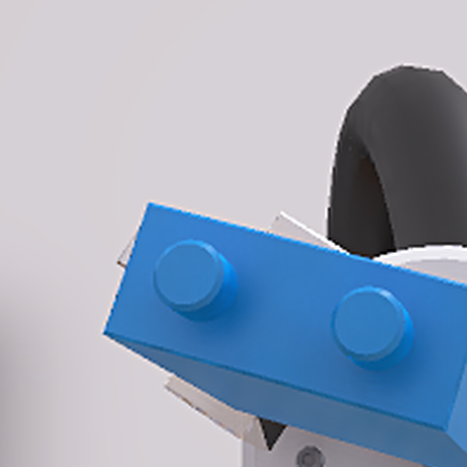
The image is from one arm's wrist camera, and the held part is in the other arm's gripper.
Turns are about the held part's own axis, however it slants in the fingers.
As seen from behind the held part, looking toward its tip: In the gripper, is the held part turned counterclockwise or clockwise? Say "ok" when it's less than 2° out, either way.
Clockwise
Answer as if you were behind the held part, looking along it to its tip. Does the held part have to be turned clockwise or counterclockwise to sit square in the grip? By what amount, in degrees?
17° counterclockwise
